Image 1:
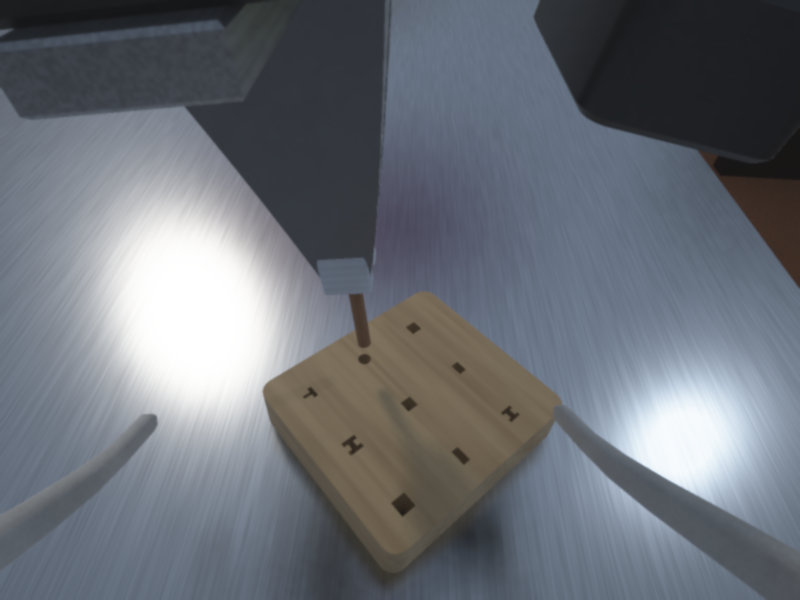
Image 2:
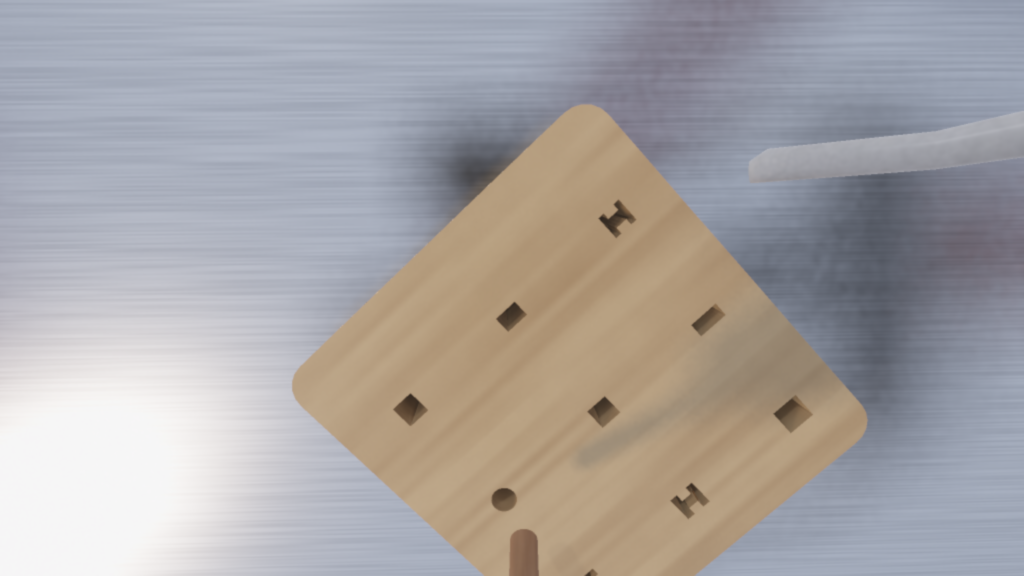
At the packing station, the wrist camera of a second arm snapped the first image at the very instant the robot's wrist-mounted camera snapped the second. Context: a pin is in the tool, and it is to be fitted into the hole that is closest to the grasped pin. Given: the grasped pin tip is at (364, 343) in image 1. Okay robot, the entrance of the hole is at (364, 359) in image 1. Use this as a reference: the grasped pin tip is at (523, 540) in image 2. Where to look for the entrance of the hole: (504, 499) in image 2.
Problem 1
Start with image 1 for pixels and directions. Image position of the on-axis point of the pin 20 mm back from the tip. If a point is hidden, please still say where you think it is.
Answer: (356, 297)
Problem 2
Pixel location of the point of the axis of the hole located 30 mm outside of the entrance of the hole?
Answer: (364, 297)
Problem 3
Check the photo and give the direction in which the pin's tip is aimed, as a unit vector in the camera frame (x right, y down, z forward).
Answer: [0.08, 0.72, 0.68]
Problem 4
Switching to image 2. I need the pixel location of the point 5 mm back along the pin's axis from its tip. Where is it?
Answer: (523, 564)
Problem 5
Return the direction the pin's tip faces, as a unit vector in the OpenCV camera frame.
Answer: [0.02, -0.30, 0.95]
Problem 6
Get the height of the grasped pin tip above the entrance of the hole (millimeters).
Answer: 12.1 mm
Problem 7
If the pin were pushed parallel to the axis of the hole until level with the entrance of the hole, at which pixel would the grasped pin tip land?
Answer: (520, 498)
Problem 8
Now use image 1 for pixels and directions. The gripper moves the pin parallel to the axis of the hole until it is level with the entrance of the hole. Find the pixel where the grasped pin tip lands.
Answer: (364, 365)
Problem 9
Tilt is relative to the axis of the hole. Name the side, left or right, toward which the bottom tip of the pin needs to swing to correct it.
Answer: left
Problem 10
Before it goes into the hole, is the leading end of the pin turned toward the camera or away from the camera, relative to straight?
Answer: toward
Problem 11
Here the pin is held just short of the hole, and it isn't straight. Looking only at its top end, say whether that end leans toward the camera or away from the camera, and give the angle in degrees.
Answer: Away from the camera, 3.3°
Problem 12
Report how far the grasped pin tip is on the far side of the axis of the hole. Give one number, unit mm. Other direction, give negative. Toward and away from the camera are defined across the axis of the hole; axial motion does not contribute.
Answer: -2.8
